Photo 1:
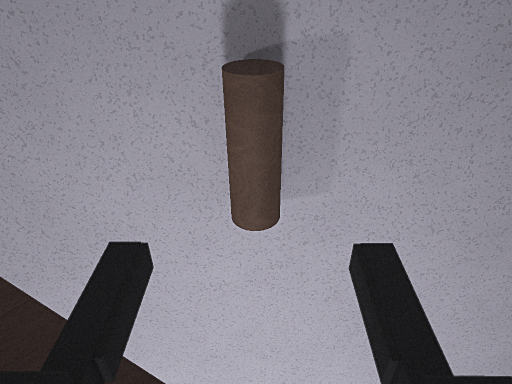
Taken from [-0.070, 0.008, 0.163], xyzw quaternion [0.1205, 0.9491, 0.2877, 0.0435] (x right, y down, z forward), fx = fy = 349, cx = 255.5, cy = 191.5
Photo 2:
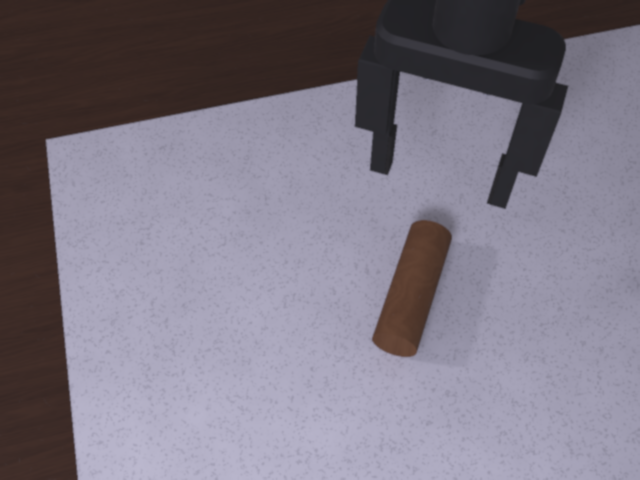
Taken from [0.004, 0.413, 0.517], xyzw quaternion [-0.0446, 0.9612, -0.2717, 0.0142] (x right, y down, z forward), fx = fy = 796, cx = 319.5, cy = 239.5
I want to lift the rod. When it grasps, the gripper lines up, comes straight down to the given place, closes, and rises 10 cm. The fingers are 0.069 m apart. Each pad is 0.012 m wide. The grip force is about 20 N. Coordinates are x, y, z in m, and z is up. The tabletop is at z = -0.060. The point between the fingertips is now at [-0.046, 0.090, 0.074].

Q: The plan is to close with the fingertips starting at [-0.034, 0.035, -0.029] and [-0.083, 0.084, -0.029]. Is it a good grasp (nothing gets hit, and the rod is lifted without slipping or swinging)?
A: No.
